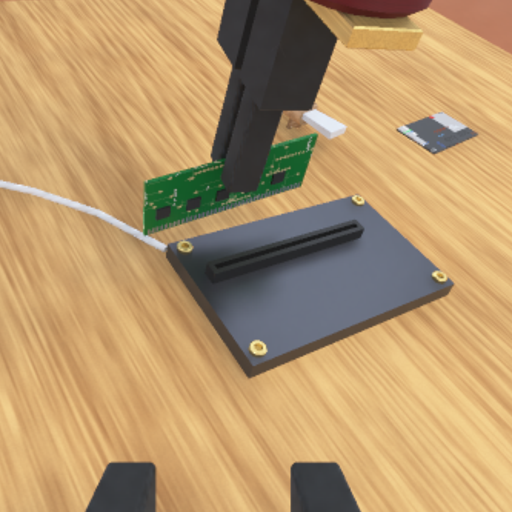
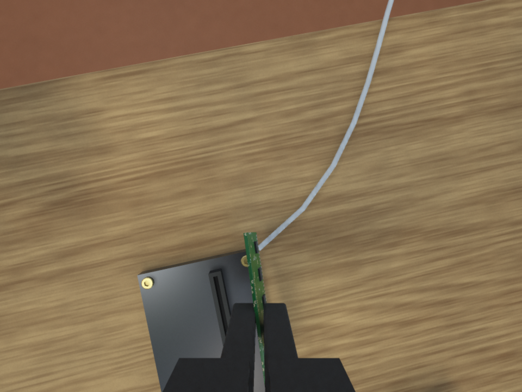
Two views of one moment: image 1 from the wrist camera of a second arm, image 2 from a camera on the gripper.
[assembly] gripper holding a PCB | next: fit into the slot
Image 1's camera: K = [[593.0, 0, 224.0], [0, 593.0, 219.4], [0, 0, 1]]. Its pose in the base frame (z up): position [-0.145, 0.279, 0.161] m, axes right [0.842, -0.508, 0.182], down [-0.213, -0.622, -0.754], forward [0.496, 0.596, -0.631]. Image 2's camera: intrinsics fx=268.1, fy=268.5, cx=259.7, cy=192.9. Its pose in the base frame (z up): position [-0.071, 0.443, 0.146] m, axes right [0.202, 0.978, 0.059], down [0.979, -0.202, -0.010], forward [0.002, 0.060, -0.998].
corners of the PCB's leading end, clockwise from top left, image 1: (146, 232), (296, 185), (297, 187), (148, 235)
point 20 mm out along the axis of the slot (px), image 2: (227, 366)
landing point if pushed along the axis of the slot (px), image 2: (264, 299)
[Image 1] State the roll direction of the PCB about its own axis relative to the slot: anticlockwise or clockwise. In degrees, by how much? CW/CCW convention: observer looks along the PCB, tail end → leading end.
clockwise, 2.8°
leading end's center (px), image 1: (226, 209)
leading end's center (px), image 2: (265, 303)
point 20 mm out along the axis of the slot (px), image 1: (303, 210)
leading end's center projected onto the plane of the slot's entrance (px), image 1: (223, 219)
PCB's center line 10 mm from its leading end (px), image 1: (228, 194)
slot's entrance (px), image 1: (291, 244)
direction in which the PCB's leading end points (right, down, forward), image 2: [0.12, 0.14, 0.98]
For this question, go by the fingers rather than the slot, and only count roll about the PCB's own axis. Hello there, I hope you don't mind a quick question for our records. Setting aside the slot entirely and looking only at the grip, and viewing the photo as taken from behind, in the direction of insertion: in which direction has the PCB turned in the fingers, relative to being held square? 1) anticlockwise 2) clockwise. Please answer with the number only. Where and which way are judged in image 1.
1
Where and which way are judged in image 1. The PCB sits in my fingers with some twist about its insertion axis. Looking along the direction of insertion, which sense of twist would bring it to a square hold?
Clockwise
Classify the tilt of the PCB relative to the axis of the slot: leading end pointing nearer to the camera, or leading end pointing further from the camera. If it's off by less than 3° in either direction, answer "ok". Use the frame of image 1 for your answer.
further
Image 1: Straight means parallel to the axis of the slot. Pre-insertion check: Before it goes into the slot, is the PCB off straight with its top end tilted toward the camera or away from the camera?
Its top end is tilted 12.5° toward the camera.
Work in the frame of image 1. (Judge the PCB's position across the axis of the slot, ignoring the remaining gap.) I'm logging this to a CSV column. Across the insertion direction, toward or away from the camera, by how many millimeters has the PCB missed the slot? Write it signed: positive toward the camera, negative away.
-3.5
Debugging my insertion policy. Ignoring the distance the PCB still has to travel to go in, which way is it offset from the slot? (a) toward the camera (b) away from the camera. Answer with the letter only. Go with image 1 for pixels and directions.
b
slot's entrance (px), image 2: (229, 344)
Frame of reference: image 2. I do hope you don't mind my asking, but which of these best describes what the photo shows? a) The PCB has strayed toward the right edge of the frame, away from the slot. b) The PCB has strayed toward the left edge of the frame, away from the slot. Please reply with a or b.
a
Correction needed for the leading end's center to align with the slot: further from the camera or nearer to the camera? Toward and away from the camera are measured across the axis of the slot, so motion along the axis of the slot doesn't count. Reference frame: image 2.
further
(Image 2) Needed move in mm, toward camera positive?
-25.5 mm
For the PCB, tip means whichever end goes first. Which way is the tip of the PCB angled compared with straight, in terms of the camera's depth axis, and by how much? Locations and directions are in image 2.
Away from the camera, 7.6°
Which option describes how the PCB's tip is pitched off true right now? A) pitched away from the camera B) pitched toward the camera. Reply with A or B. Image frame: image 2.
A
